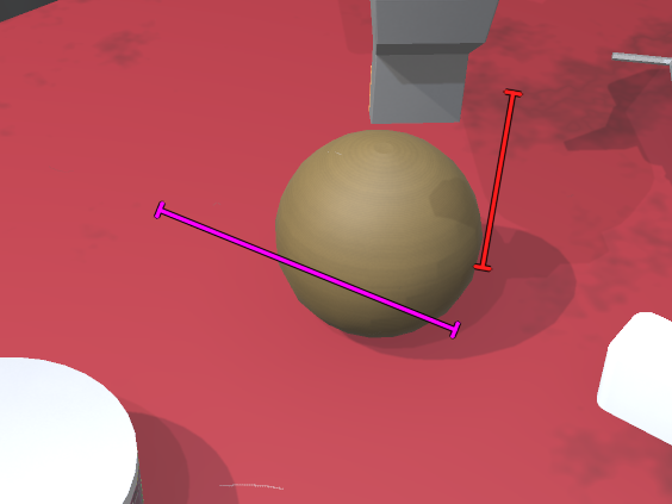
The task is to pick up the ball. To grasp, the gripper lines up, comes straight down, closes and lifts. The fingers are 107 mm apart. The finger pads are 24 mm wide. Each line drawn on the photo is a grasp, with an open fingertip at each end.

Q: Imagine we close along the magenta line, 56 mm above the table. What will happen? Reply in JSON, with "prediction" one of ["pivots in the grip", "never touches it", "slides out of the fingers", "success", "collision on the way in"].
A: {"prediction": "never touches it"}
